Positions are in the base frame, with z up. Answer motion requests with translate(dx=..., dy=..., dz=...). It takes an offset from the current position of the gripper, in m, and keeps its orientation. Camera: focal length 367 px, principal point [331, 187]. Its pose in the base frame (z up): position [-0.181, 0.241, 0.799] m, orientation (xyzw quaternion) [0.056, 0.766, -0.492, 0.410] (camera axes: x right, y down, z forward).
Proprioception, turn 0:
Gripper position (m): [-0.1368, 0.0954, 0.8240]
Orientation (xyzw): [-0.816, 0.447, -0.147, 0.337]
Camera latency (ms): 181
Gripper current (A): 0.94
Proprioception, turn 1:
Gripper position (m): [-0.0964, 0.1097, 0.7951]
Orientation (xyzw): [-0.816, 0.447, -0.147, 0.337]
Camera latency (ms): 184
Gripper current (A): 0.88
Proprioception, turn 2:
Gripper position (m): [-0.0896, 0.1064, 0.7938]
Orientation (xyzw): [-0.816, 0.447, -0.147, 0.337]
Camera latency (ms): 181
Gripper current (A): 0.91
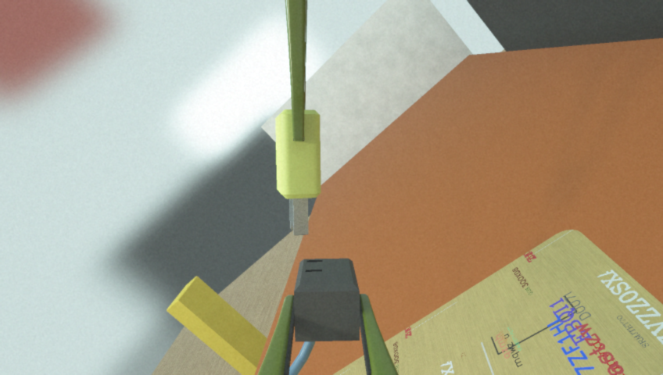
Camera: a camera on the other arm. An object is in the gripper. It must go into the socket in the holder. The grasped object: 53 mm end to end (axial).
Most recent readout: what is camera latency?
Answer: 181 ms
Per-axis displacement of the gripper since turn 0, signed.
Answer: [0.0472, 0.0110, -0.0302]
